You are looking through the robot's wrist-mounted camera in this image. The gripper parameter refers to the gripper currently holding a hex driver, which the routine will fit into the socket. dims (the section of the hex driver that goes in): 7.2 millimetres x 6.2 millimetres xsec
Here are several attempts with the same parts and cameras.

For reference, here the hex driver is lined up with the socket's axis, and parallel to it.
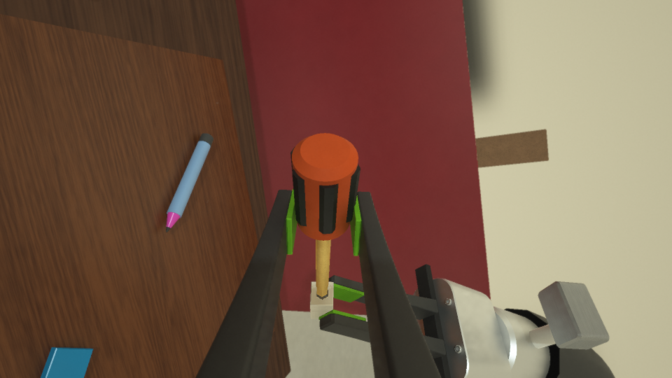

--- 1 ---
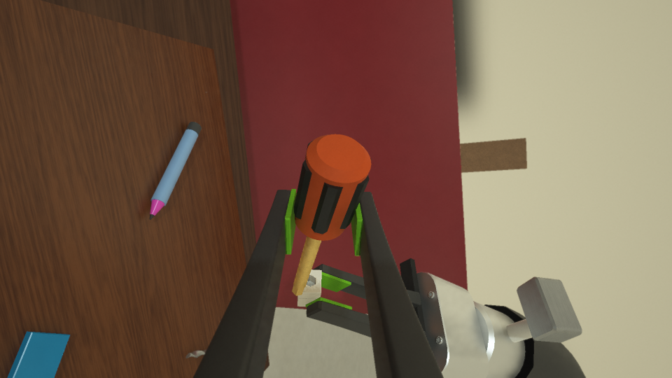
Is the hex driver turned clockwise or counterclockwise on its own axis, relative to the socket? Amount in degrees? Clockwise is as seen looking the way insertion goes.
clockwise, 16°
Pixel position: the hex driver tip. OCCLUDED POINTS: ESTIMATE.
[297, 290]
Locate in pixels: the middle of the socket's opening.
[310, 280]
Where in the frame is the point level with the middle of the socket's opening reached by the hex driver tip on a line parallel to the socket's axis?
[297, 291]
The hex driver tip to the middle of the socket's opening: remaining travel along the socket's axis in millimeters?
0.8 mm

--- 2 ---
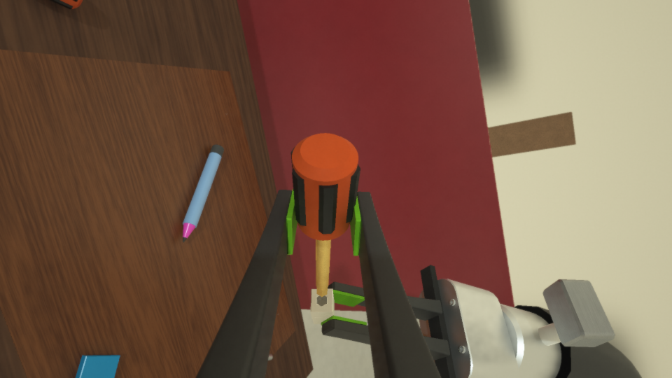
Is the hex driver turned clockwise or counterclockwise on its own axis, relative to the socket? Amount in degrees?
clockwise, 1°
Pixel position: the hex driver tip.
[322, 291]
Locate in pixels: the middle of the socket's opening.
[321, 300]
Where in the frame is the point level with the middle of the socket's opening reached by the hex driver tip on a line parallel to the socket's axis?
[323, 299]
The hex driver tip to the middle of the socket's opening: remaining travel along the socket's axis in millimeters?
13.4 mm
